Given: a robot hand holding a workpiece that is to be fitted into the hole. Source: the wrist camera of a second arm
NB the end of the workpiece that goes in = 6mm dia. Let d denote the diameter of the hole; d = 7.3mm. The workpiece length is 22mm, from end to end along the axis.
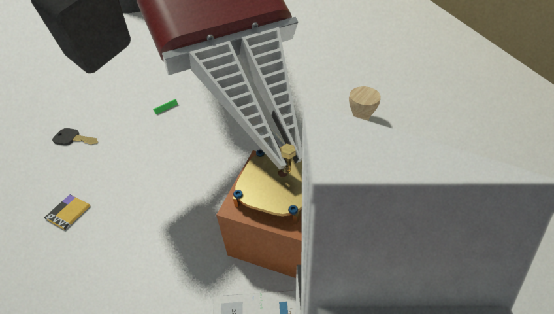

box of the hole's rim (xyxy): [277, 169, 287, 176]
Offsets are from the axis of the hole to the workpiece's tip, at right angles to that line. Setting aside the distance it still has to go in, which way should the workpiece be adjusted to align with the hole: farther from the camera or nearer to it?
Farther
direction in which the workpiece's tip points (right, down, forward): [-0.02, 0.67, 0.74]
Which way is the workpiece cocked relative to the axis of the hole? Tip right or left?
left
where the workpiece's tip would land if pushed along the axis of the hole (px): (286, 175)
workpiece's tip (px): (286, 170)
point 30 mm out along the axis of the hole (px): (281, 143)
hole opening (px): (282, 173)
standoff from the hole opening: 5.4 mm
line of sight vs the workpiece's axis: 40°
